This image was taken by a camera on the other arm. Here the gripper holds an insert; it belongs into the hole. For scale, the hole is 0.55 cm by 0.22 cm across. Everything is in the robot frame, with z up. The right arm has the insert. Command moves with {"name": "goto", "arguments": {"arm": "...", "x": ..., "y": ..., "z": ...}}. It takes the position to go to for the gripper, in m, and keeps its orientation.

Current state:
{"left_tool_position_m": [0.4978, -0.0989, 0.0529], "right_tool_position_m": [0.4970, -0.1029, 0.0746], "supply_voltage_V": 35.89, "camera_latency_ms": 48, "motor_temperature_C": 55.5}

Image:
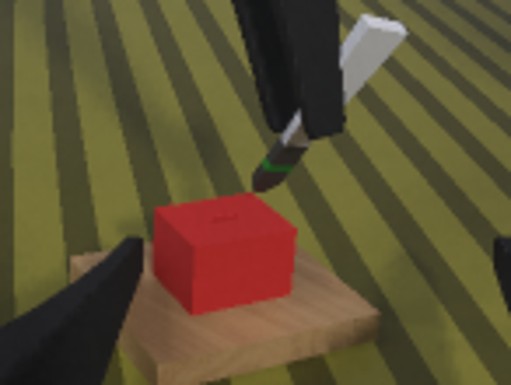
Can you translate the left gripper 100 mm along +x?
{"name": "goto", "arguments": {"arm": "left", "x": 0.5978, "y": -0.0989, "z": 0.0529}}
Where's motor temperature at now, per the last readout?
55.5 C
